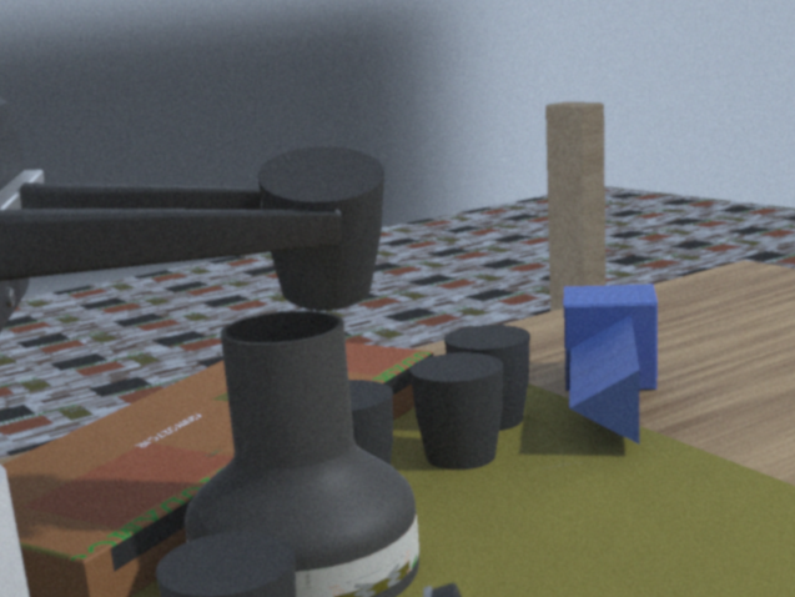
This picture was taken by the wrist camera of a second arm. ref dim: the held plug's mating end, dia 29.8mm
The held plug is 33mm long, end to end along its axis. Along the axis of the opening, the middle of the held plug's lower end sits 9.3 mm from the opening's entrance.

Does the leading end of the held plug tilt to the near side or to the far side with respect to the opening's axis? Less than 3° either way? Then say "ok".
far side
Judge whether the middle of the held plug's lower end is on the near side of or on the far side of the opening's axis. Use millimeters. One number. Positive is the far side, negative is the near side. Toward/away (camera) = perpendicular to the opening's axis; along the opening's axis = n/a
1.7
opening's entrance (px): x=282, y=326
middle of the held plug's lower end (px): x=326, y=286
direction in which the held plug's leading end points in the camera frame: [0.02, 0.81, 0.59]
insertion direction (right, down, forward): [0.07, 0.95, 0.31]
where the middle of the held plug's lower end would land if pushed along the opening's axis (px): x=329, y=320
